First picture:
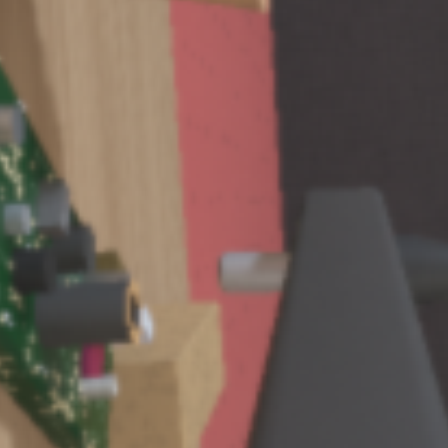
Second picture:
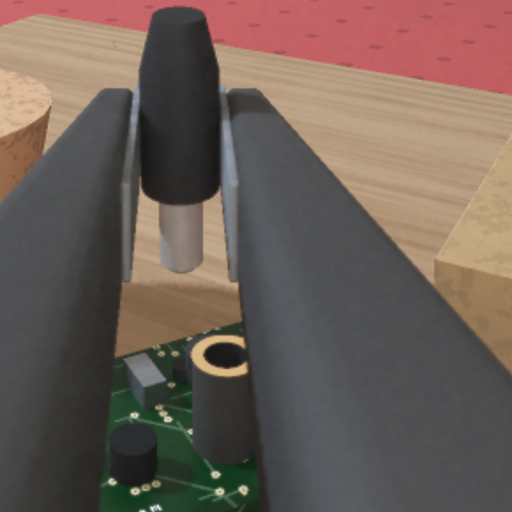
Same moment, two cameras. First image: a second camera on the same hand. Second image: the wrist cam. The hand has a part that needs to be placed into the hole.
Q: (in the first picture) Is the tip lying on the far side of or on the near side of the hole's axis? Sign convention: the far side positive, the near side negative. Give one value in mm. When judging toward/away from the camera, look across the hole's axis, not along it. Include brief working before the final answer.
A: The first picture: tip at (219, 272), hole at (134, 312)
The second picture: tip at (181, 264), hole at (225, 355)
Let g be the gap along the axis, d the offset away from the first picture's camera, and s the offset downward in the first picture
s ≈ -4.8 mm
In the first picture it looks 11.2 mm out along the axis: 0.98 g + 0.19 d = 11.2
In the second picture it looks -5.6 mm across the axis (right is positive): 0.58 d + 0.81 s = -5.6
Solving: g = 12.0 mm, d = -3.0 mm
Answer: -3.0

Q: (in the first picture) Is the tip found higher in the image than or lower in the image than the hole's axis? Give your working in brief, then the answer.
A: Tip at (219, 272), hole at (134, 312)
Gap along the axis ≈ 12.0 mm
Pushed straight in, it lands at (128, 276)
Its miss has a component of 35.6 px toward the top of the picture
Scale that way ≈ 7.43 px/mm
Offset = 35.6 / 7.43 = 4.8 mm
Answer: higher

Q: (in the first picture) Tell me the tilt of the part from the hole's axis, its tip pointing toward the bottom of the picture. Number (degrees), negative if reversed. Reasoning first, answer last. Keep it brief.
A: Tip at (219, 272)
30 mm back along its center line: (442, 270)
If it were straight, that would be at (442, 262)
The difference has a component of 9.0 px toward the bottom of the picture
At about 7.38 px/mm, that's 9.0 / 7.38 = 1.2 mm
Its rear end leans asin(1.2 / 30) = 2° that way, so its tip points toward the top of the picture
Answer: -2

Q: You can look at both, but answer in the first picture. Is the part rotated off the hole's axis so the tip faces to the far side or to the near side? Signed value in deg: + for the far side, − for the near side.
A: 4
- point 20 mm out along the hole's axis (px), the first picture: (282, 304)
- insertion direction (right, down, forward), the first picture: [-1.00, 0.05, -0.08]
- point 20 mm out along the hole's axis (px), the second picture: (226, 206)
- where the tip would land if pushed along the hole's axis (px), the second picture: (181, 352)

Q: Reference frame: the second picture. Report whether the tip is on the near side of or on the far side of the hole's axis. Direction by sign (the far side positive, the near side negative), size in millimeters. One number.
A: 0.5
